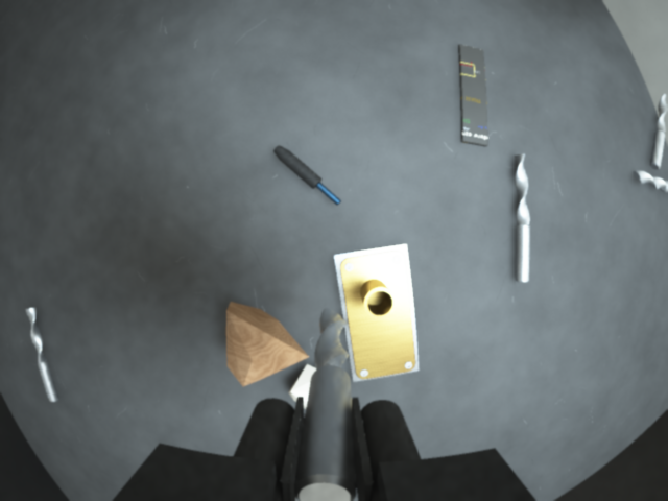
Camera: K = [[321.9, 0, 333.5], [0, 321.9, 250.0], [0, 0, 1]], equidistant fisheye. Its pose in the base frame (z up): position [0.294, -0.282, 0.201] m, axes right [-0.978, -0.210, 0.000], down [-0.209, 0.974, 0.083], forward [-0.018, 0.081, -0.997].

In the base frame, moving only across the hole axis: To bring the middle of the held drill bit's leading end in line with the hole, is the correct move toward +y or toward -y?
-y
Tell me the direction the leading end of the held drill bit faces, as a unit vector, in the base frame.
[0.00, -0.08, -1.00]
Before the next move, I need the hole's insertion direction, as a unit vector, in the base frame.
[0.00, 0.00, -1.00]
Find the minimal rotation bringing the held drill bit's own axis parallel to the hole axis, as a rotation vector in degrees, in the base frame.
[4, 0, 0]
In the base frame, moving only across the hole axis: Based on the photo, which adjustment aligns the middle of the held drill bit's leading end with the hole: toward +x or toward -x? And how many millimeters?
-x, 25 mm
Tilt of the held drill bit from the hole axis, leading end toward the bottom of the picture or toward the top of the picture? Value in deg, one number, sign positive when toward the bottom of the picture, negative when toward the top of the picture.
-4
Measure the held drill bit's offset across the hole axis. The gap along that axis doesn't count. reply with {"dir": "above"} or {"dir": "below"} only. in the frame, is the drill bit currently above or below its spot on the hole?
{"dir": "above"}
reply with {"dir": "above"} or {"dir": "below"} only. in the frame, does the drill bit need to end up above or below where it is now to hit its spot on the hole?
{"dir": "below"}
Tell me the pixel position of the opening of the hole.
(380, 303)
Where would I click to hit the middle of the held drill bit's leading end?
(333, 317)
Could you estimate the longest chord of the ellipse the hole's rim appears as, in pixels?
26 px
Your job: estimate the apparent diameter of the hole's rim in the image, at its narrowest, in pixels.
25 px
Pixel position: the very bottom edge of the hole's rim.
(379, 315)
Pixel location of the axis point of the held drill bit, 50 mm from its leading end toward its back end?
(330, 376)
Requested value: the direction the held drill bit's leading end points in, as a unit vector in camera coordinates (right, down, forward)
[0.02, -0.16, 0.99]
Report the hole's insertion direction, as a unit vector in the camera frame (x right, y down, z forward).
[0.00, -0.08, 1.00]
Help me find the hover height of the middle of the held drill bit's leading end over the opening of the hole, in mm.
29 mm
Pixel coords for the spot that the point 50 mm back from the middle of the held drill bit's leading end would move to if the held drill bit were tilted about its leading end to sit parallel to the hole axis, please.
(333, 365)
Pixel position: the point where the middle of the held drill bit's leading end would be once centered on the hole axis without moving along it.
(389, 319)
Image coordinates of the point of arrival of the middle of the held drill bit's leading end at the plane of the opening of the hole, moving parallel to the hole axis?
(333, 301)
